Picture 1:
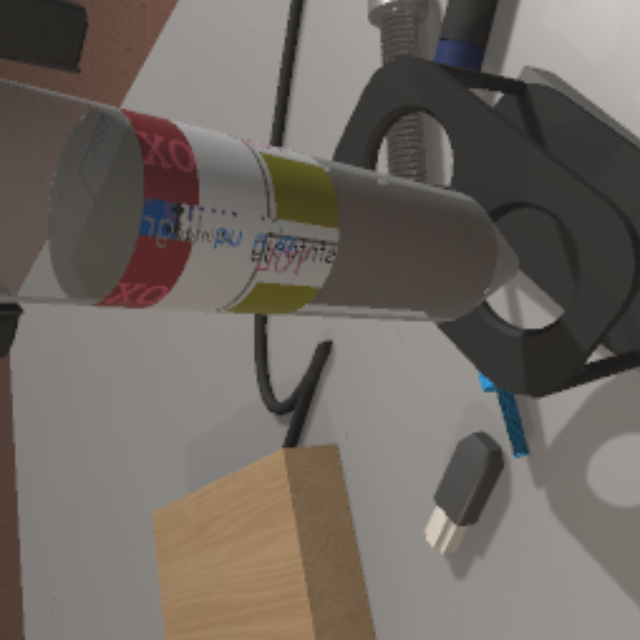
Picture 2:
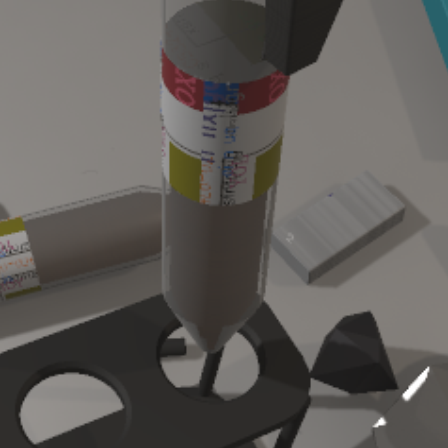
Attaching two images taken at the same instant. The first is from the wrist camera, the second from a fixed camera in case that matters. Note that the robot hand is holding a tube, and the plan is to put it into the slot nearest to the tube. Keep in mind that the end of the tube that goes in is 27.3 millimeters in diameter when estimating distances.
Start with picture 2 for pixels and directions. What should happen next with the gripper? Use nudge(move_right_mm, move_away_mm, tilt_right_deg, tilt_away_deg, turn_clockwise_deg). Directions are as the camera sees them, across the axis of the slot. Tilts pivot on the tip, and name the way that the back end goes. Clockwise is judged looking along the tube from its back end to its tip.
nudge(1.1, -0.3, 7, -2, 0)
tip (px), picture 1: (506, 265)
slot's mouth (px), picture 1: (518, 269)
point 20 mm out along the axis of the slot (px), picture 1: (467, 274)
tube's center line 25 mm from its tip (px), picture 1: (440, 256)
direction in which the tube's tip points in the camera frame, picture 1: [0.71, 0.07, 0.70]
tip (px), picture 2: (210, 343)
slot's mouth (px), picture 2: (211, 355)
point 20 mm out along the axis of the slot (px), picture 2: (222, 315)
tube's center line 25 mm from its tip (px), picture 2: (213, 285)
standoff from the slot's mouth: 5.2 mm
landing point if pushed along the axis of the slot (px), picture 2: (207, 353)
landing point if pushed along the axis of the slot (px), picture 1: (518, 264)
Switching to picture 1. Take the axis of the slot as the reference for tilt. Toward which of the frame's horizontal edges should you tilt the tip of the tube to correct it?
Toward the top edge
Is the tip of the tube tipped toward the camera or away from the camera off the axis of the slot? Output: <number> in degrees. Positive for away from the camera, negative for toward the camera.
+1
